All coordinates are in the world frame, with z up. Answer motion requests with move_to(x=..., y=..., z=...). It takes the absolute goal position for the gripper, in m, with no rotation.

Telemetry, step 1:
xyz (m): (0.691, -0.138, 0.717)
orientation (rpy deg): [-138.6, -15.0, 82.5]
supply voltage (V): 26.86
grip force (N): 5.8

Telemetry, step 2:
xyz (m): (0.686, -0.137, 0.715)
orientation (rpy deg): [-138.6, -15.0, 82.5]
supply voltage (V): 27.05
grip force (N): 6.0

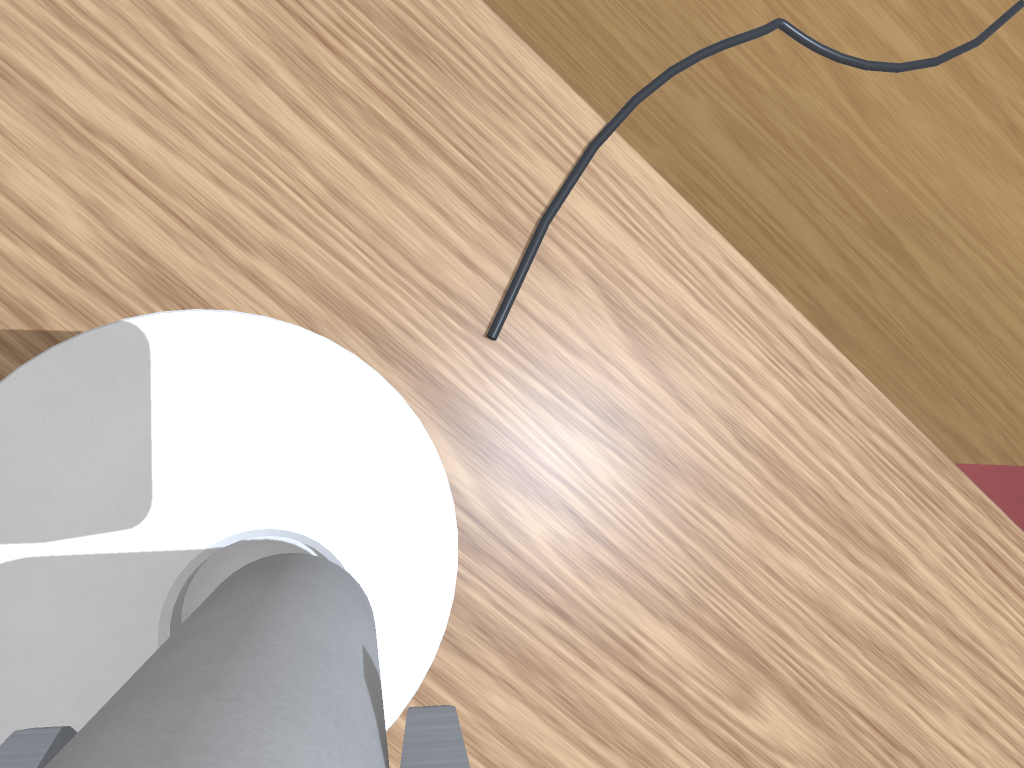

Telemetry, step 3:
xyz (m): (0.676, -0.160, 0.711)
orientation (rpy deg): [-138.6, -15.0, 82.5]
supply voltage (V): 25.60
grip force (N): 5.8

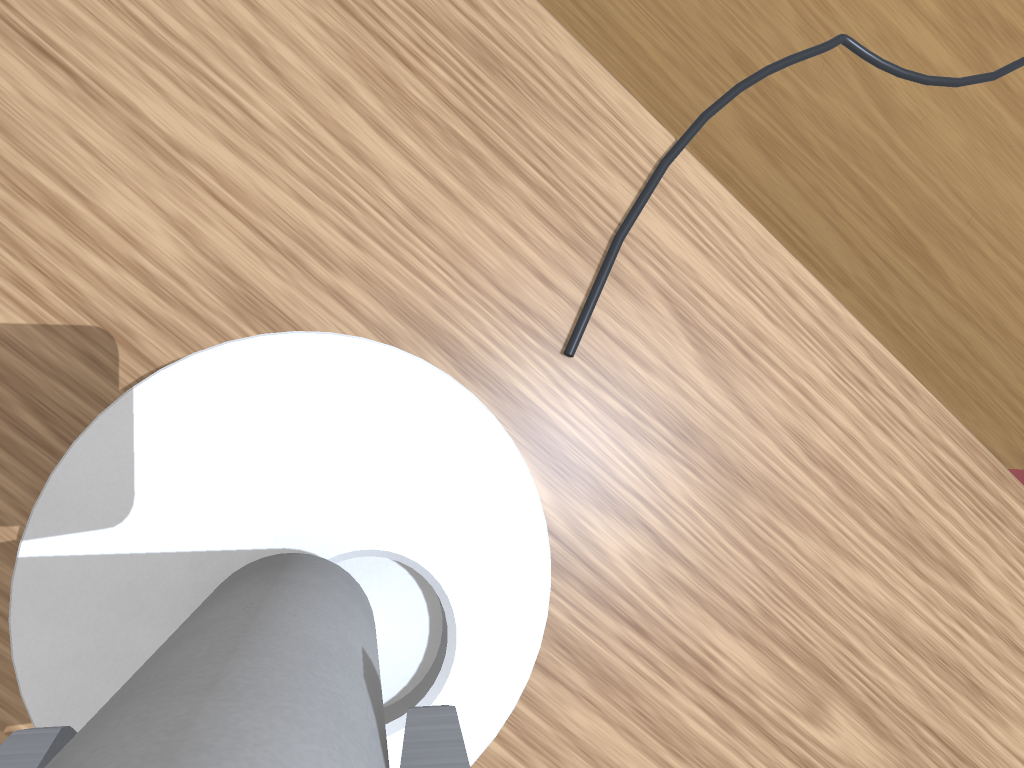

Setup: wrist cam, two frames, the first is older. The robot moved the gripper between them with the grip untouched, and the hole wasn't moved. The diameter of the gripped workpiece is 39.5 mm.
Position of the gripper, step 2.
(0.686, -0.137, 0.715)
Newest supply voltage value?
25.60 V
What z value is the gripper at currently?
0.711
